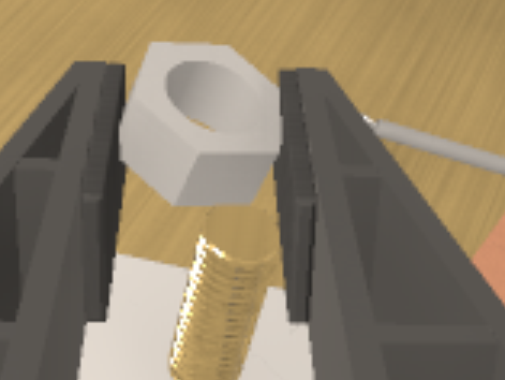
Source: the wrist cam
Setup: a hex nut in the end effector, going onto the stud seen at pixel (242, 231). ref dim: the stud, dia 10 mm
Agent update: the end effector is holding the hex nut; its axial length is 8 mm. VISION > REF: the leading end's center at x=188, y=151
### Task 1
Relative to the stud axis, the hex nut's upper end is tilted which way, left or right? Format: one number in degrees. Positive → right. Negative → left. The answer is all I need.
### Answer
9
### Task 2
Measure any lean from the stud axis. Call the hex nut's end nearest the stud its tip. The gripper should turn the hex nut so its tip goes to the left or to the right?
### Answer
So the tip goes to the right.
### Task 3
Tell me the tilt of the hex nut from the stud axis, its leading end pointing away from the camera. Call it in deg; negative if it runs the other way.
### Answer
-2
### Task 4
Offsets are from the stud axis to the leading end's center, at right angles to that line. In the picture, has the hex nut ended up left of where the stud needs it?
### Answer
Yes
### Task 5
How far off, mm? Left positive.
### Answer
8 mm
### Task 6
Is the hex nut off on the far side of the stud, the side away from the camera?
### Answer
No
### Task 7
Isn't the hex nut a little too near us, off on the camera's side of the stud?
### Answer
Yes
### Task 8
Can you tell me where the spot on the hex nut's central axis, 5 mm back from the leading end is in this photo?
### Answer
x=203, y=119
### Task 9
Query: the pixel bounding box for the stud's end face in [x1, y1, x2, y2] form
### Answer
[202, 201, 282, 262]
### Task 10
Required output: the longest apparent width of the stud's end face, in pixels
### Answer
81 px
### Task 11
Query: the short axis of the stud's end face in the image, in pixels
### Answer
59 px
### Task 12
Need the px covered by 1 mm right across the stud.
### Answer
8.5
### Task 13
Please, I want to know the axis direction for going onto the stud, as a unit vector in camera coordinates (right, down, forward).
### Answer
[-0.24, 0.66, 0.71]
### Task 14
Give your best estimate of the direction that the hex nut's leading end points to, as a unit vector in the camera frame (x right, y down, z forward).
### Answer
[-0.40, 0.64, 0.66]
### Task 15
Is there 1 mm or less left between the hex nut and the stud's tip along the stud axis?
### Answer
No
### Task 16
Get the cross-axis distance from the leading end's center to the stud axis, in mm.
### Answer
8 mm
